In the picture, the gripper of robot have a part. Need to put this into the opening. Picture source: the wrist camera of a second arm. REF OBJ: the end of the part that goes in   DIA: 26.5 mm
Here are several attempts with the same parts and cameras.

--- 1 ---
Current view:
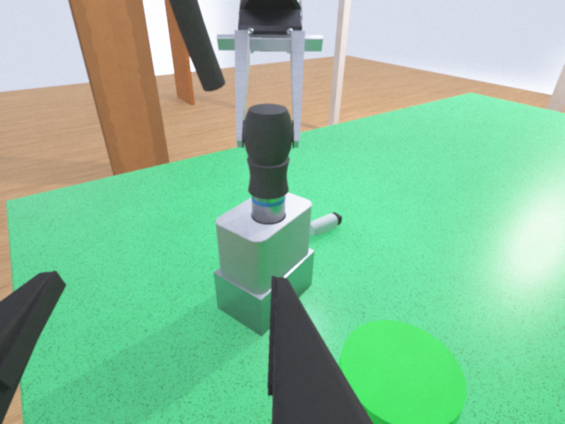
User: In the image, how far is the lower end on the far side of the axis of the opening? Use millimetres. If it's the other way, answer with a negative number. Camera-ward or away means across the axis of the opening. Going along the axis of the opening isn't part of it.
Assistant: 0.0
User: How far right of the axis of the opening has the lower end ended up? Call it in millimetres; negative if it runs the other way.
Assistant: 0.0
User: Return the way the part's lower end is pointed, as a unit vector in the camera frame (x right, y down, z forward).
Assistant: [-0.01, 0.85, 0.52]

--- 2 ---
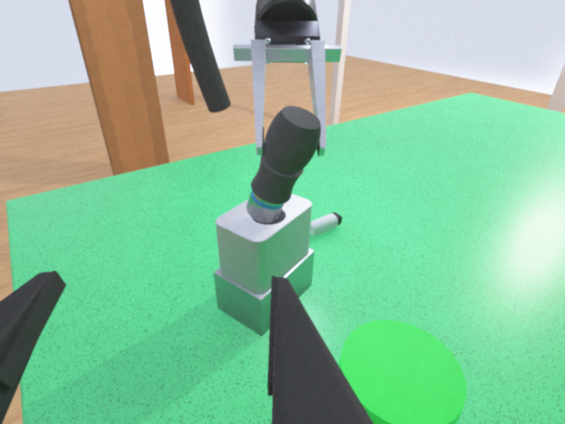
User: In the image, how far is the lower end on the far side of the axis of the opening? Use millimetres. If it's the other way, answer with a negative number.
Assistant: -4.3
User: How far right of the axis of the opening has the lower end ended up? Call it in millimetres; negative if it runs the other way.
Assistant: -5.0
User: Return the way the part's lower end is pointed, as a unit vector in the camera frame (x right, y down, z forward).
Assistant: [-0.32, 0.70, 0.64]

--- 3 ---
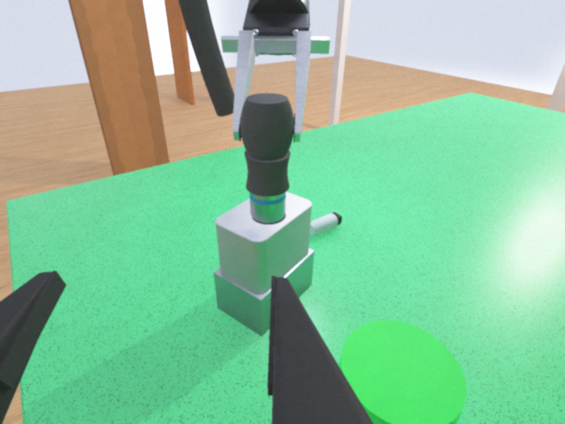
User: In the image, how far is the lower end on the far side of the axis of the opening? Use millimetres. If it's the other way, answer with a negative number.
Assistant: -15.0
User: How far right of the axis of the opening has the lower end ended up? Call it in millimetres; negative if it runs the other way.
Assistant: -0.6
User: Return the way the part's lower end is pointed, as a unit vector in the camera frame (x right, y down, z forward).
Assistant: [-0.01, 0.85, 0.52]

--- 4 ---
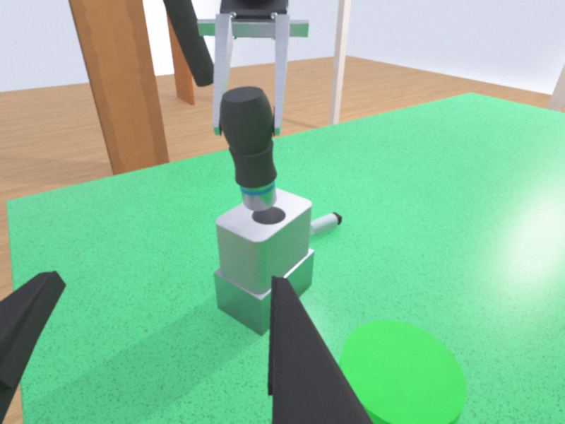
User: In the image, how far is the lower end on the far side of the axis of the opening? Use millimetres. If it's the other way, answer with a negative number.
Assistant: -1.5
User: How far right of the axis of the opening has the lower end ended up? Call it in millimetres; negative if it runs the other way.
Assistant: -6.6
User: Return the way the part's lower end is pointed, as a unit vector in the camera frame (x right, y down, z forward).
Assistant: [0.10, 0.78, 0.62]

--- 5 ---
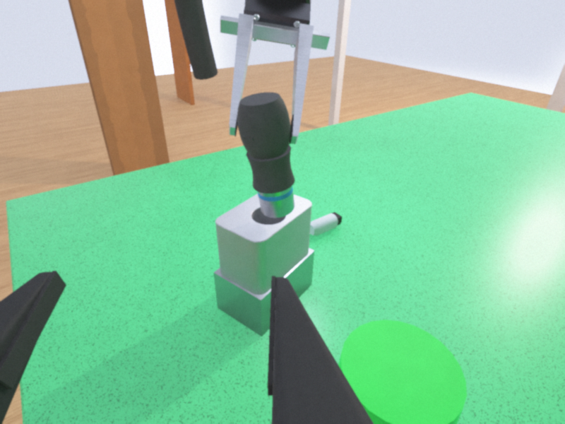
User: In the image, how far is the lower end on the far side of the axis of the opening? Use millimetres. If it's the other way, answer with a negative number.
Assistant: -7.1
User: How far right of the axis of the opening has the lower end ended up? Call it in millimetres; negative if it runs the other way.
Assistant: +7.5
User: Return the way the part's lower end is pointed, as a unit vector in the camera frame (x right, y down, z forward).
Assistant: [0.14, 0.82, 0.55]

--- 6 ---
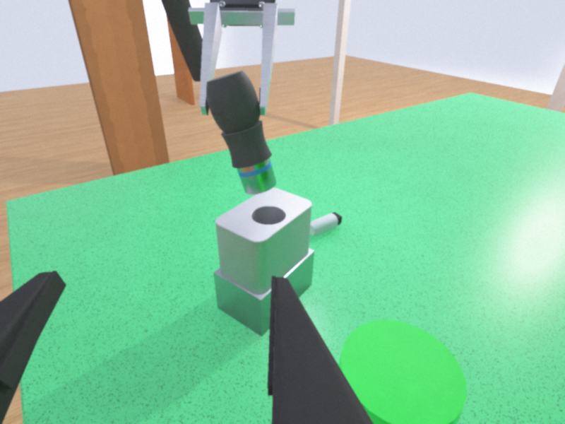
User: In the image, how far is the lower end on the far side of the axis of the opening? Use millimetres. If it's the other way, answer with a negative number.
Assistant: +5.9
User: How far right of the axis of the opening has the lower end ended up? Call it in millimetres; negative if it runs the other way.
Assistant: -5.8
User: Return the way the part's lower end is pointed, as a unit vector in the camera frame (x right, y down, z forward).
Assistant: [0.27, 0.87, 0.41]

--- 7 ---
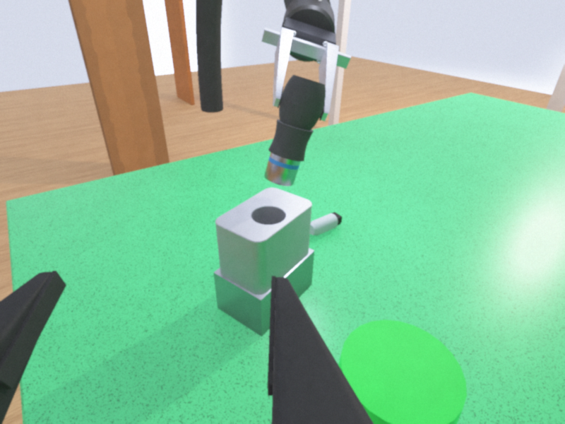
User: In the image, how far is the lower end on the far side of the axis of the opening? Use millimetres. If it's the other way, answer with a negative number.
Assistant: +32.9
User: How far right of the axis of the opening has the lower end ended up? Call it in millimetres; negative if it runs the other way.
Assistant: +8.2
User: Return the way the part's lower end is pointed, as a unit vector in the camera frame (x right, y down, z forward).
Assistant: [-0.28, 0.90, 0.34]

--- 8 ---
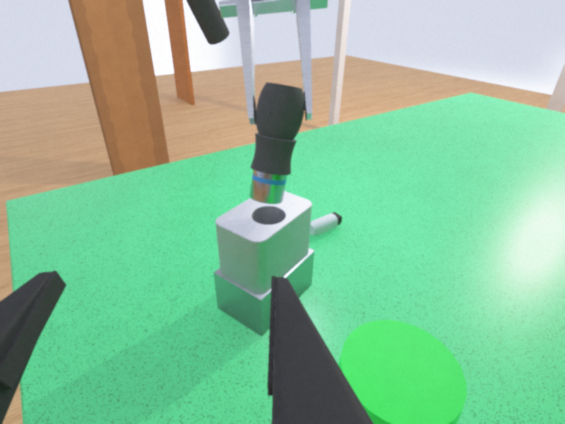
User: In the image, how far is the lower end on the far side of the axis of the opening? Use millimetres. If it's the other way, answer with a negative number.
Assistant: +0.2
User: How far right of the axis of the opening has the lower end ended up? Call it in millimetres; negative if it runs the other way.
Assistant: -1.9
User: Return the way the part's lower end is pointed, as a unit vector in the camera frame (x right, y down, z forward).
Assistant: [-0.16, 0.95, 0.28]
